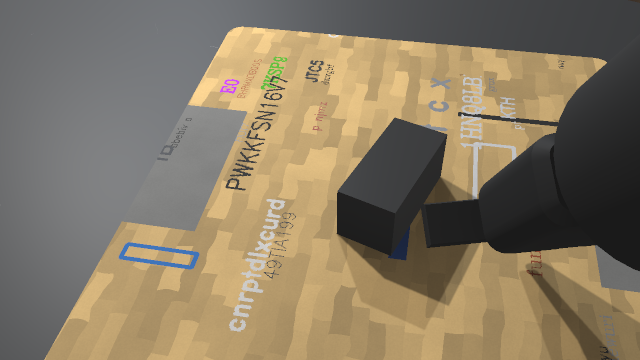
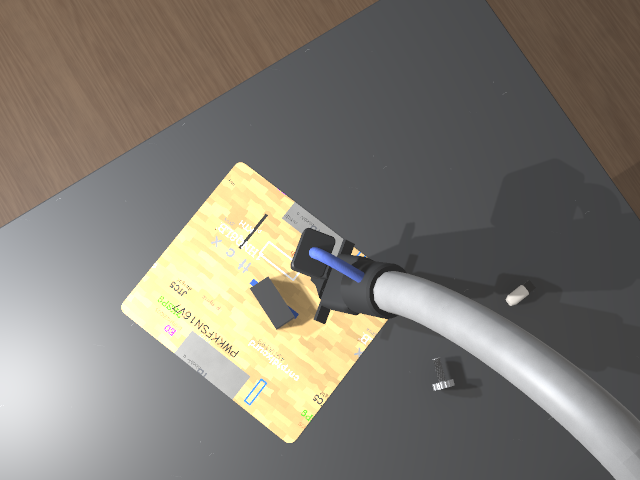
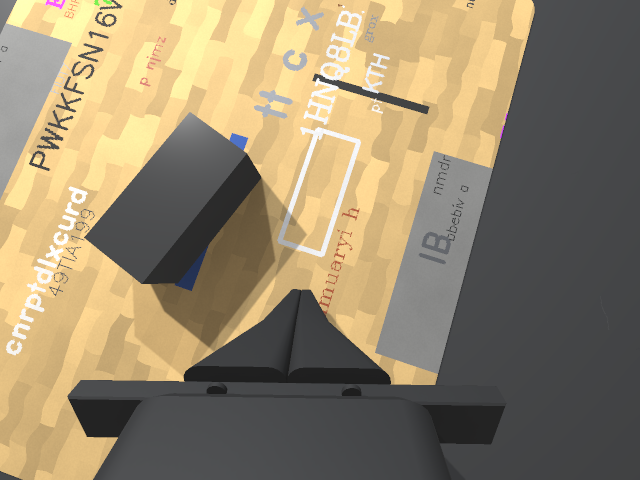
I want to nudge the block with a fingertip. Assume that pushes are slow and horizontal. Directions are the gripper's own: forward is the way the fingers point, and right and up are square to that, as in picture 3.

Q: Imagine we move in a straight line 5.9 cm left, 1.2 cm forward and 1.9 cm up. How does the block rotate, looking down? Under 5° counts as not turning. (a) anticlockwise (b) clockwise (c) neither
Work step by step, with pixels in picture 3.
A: The push goes from [301, 292] to [171, 241].
In picture 3, it goes mostly left.
The center of mass is at [183, 204]. Projected to the push's height, it's at [188, 206].
The push's line passes below the center of mass.
Pushing left, below the center of mass, turns it clockwise.
Answer: b

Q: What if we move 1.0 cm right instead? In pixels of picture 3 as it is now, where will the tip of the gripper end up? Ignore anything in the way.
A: [324, 292]

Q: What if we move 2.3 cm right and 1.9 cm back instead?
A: [358, 323]

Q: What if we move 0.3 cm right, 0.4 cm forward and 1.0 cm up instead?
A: [309, 267]

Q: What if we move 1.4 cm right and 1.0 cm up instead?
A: [334, 273]
